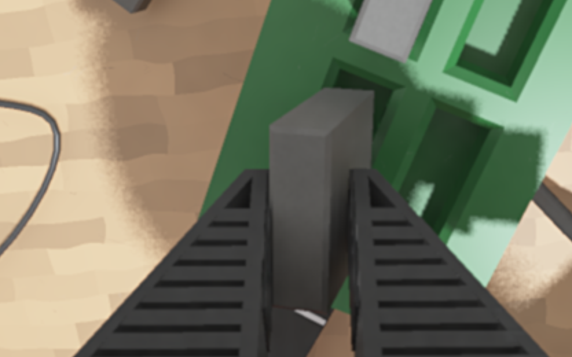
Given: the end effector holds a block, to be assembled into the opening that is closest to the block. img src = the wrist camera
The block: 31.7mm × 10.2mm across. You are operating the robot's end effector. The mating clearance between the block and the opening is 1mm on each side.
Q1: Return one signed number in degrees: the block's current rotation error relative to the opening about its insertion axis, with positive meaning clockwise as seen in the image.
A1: -20
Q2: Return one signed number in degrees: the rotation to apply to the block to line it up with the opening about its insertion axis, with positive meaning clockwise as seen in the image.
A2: 20
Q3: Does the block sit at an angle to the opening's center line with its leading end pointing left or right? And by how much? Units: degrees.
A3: Right, 6 deg
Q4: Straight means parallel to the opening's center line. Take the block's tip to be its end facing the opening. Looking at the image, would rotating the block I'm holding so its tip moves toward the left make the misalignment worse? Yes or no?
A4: No
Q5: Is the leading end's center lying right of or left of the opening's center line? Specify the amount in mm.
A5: Right, 2.9 mm
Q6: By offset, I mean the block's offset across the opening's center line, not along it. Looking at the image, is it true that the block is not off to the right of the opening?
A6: No
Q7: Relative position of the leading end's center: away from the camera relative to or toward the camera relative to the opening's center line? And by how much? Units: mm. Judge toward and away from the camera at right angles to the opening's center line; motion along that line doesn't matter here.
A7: Away, 0.6 mm
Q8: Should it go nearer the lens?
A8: Yes
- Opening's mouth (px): (336, 154)
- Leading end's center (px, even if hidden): (347, 164)
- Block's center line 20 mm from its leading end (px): (324, 191)
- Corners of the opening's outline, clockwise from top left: (338, 69), (393, 92), (334, 233), (283, 212)
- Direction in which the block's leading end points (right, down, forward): [0.24, -0.32, 0.92]
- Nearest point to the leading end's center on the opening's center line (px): (335, 156)
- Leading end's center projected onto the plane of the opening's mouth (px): (348, 162)
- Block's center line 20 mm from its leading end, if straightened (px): (335, 196)
